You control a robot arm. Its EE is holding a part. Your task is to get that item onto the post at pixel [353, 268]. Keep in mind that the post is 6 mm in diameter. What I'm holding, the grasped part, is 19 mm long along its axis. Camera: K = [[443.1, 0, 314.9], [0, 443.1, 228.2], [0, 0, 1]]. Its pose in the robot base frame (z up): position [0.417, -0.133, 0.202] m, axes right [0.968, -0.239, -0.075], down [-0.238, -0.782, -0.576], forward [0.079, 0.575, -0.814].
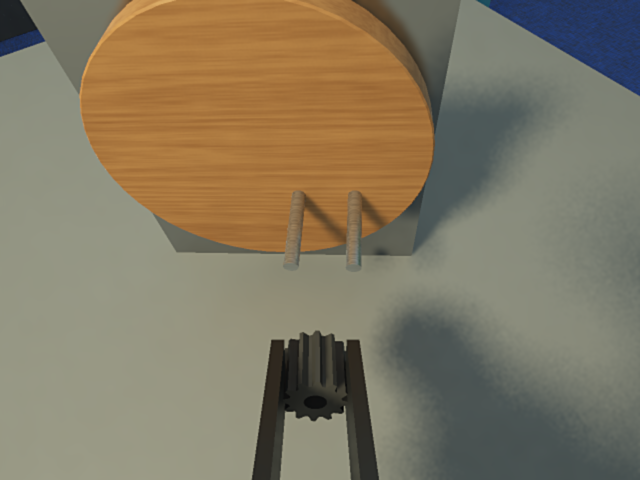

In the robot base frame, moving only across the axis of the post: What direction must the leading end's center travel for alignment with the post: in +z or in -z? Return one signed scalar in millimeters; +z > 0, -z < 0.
-2
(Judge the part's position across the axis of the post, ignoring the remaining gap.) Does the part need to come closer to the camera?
No.
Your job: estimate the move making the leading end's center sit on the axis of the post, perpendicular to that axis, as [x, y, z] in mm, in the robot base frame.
[11.6, -3.7, -1.9]
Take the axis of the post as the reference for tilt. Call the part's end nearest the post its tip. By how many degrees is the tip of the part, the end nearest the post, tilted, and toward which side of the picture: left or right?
4° to the left
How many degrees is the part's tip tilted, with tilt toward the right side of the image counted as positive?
-4°
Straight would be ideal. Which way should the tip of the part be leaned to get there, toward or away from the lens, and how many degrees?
Toward the lens, 19°
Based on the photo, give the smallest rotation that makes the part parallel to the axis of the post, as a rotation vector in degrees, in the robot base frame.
[18, -6, -5]
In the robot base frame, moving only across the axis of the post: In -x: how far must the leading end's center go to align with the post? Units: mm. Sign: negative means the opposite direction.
-12
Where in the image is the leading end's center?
(315,350)
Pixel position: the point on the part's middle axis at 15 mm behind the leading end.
(315,390)
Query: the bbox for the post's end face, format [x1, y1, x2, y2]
[345, 264, 361, 271]
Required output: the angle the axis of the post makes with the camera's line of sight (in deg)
60 deg
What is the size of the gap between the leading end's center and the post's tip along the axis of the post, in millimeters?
33 mm
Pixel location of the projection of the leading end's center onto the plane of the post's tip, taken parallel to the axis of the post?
(321,264)
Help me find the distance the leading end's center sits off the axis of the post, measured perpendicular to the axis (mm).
12 mm
